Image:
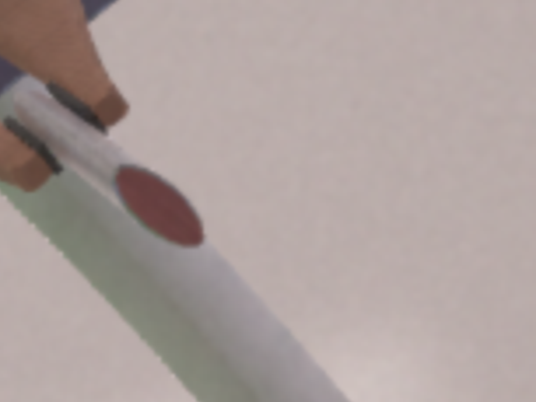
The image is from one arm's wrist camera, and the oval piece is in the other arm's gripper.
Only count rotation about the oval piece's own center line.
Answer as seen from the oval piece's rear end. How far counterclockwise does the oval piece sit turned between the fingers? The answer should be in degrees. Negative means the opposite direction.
-11.3
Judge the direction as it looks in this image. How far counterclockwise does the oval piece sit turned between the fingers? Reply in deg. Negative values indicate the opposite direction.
+11.3
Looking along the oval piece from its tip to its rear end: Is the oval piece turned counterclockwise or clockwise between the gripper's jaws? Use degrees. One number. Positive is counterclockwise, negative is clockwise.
+11.3
